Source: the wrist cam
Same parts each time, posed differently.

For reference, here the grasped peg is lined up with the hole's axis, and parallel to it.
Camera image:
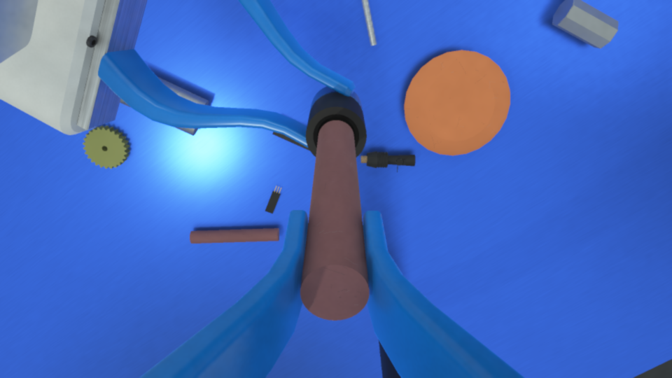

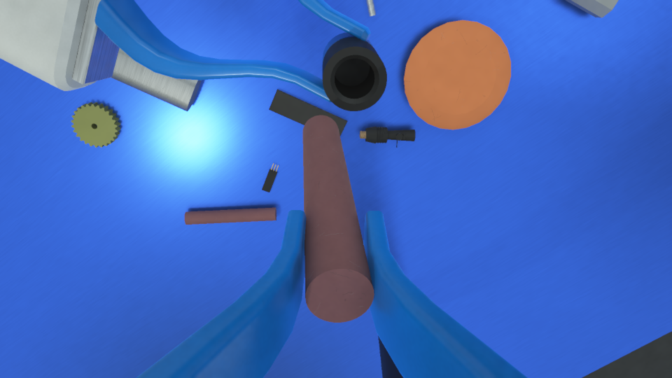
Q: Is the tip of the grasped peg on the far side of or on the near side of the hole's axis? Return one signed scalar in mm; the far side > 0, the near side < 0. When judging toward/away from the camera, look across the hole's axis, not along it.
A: 17.9

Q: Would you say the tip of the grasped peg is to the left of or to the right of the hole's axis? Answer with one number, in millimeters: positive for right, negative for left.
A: -14.4
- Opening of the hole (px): [354, 79]
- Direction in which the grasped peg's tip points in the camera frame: [-0.07, -0.46, 0.89]

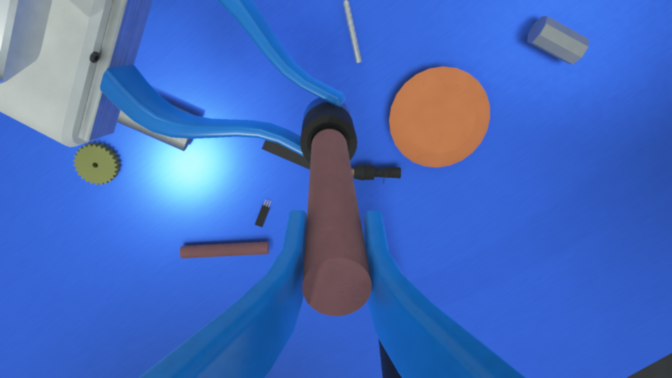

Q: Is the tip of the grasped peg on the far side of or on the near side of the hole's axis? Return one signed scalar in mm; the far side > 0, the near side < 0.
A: -2.4
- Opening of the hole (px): [328, 143]
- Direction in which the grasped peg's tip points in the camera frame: [-0.03, -0.38, 0.92]

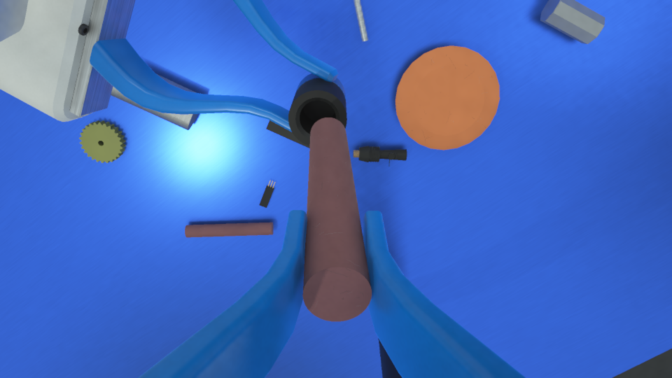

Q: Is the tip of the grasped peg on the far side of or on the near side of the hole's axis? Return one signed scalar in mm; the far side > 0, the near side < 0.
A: 2.3

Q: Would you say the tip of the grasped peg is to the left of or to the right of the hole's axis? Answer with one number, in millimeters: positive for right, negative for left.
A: 4.6
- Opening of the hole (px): [317, 119]
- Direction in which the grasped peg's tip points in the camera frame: [-0.03, -0.44, 0.90]

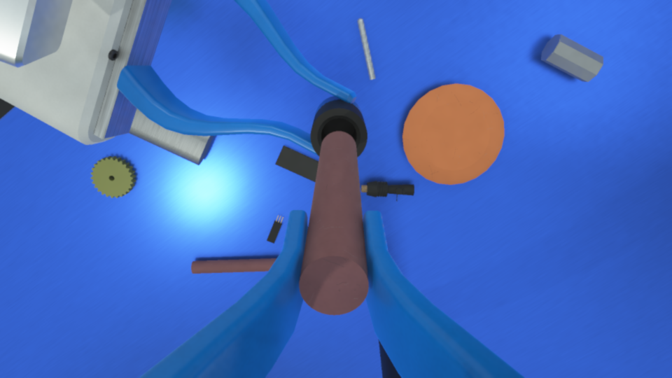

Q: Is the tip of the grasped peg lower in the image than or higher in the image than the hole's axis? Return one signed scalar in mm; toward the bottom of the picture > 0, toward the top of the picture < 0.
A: 1.7

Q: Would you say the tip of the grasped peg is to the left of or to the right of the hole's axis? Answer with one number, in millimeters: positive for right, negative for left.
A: -0.1
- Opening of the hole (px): [338, 136]
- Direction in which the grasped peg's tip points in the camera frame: [0.02, -0.37, 0.93]

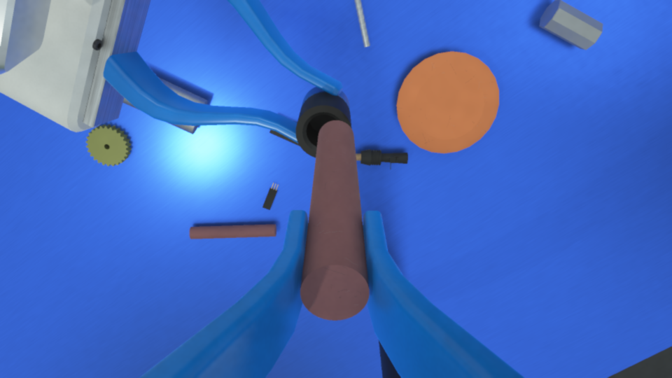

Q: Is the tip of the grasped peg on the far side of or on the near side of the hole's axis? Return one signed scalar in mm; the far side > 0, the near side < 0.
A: -3.6

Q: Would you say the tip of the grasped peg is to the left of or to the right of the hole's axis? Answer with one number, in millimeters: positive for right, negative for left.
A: 4.9
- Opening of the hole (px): [323, 132]
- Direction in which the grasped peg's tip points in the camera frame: [0.00, -0.43, 0.90]

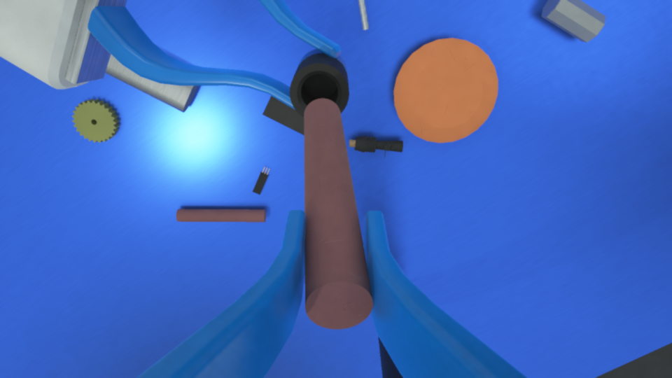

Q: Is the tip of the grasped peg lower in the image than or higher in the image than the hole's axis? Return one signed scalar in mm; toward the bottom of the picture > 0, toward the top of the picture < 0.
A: 5.0

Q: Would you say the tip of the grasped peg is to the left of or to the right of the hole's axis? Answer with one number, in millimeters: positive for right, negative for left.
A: 1.5
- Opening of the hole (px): [319, 93]
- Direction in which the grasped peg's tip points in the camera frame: [-0.06, -0.54, 0.84]

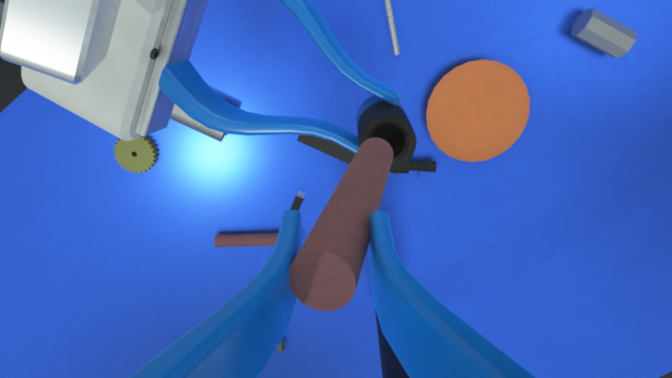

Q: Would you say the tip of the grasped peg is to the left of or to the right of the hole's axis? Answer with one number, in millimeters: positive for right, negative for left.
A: -5.5
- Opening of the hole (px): [387, 143]
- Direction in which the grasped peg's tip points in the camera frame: [0.19, -0.33, 0.92]
